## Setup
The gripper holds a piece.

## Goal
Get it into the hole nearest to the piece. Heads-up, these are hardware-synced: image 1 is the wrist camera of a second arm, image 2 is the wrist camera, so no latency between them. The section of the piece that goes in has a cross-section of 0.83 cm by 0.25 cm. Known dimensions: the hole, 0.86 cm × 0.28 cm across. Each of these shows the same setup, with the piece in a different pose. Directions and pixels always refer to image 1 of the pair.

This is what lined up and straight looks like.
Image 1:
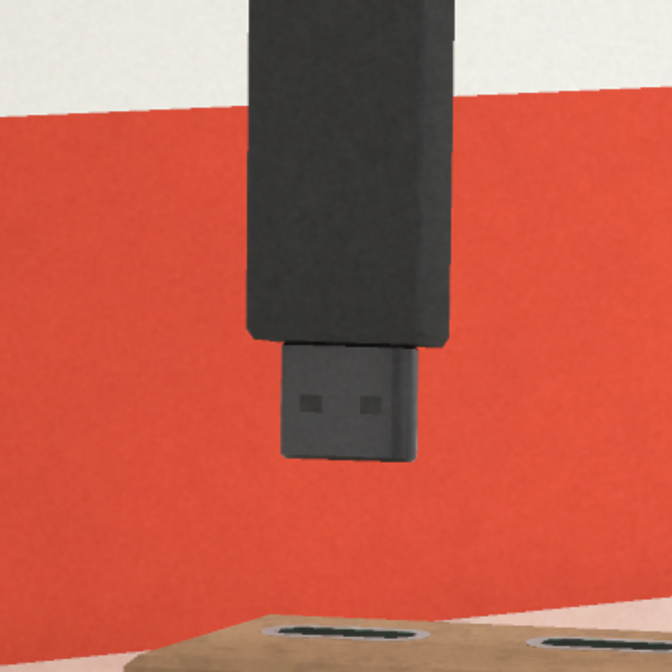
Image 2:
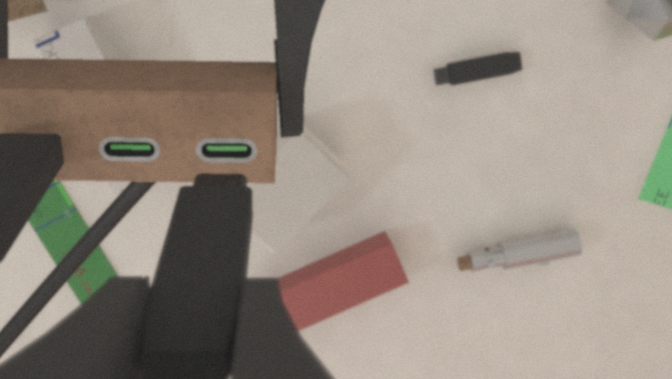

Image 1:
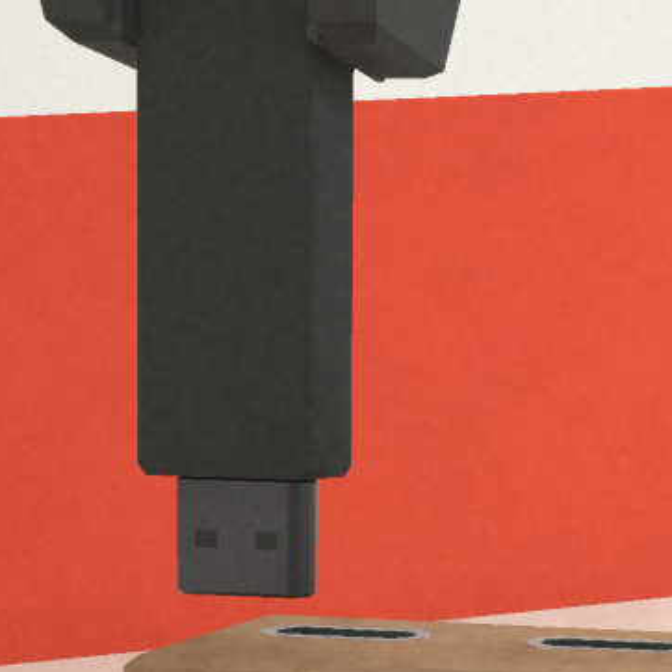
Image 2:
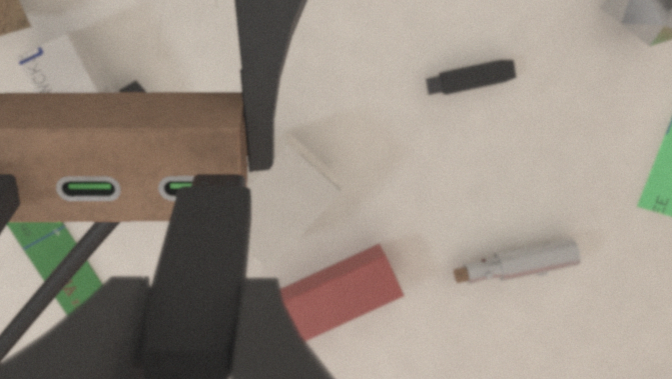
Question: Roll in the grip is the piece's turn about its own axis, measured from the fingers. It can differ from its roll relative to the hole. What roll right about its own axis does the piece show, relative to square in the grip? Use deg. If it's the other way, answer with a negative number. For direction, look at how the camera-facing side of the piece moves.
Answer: 0
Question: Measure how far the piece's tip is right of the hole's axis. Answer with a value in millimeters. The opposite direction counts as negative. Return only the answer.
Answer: -5.6
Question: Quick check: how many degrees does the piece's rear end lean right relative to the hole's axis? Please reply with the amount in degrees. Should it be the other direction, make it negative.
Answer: 0
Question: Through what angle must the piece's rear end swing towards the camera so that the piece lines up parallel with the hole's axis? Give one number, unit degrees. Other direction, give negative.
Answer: 0
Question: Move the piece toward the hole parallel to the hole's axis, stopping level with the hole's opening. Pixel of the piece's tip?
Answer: [246, 636]
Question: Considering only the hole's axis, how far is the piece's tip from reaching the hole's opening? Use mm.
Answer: 2.5 mm

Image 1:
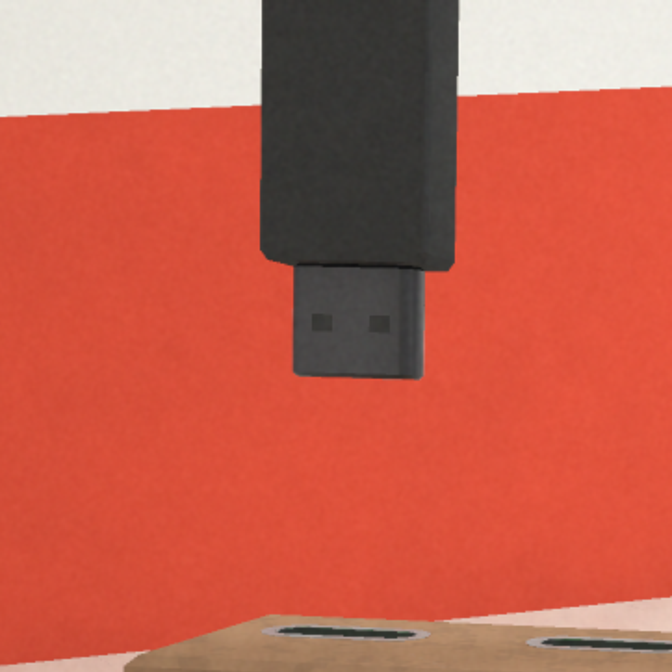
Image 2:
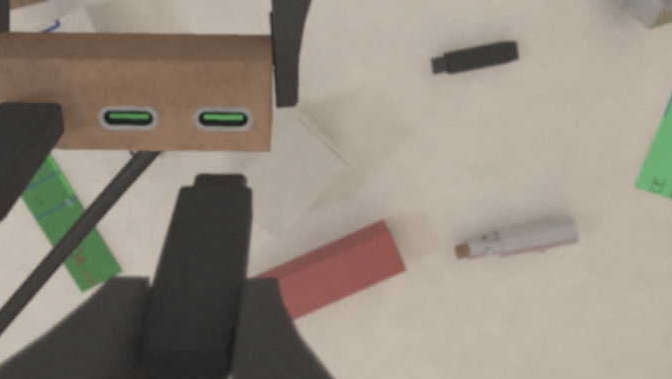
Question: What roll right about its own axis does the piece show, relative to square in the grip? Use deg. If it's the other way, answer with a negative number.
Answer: 0
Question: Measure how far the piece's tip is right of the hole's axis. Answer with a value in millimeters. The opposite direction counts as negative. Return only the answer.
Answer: 0.5
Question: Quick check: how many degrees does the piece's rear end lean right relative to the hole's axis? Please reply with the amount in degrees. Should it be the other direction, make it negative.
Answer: 0
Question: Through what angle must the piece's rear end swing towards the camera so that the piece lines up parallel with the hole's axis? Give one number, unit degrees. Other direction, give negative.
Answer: 0
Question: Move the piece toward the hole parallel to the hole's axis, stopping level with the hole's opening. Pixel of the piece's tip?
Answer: [354, 624]
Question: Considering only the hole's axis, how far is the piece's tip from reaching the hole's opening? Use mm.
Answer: 15.6 mm

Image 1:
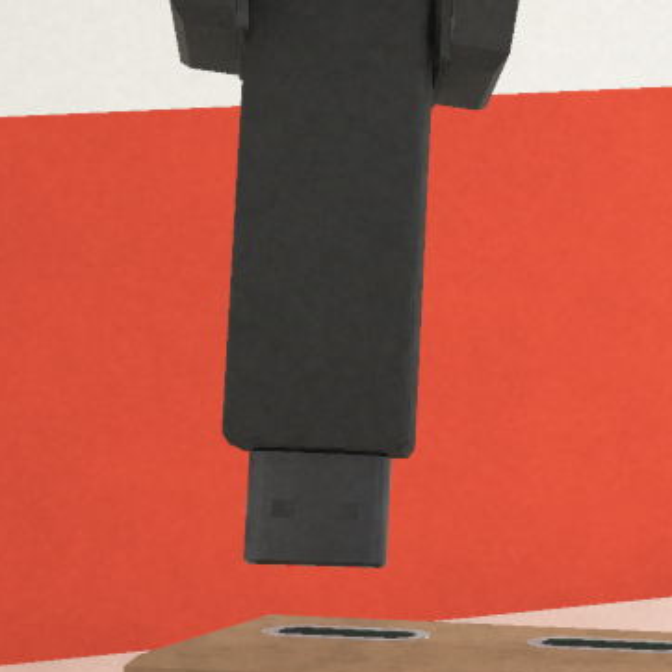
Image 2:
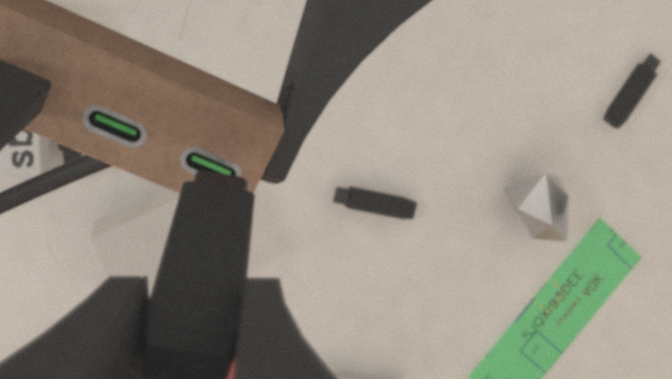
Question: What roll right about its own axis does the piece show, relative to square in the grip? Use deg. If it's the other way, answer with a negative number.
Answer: -10
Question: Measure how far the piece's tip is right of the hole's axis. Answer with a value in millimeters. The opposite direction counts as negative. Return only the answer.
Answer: -1.8
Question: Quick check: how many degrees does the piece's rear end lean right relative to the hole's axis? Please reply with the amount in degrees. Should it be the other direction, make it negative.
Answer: 2
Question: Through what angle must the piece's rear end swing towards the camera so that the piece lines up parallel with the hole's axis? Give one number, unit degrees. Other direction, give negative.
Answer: 7
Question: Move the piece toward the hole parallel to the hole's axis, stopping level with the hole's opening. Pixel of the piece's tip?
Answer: [314, 632]
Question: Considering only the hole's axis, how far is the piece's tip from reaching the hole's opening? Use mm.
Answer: 4.1 mm
